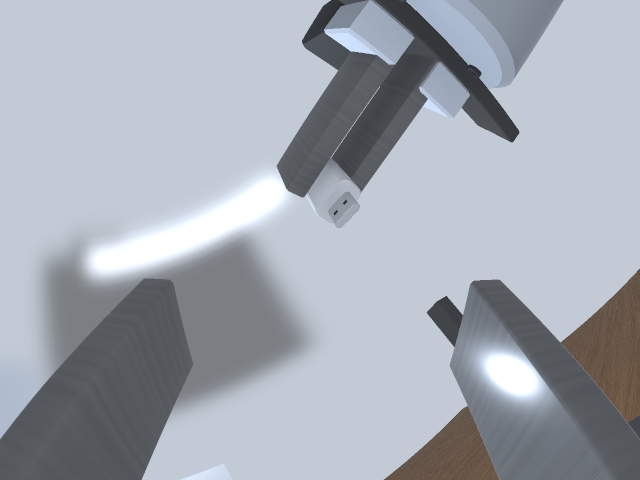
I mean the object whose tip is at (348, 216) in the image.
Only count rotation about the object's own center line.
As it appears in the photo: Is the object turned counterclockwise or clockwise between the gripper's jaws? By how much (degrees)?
Clockwise, 9 degrees
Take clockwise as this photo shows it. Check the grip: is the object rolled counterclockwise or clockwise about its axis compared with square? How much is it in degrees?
Clockwise, 9 degrees
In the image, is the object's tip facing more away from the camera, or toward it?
Toward
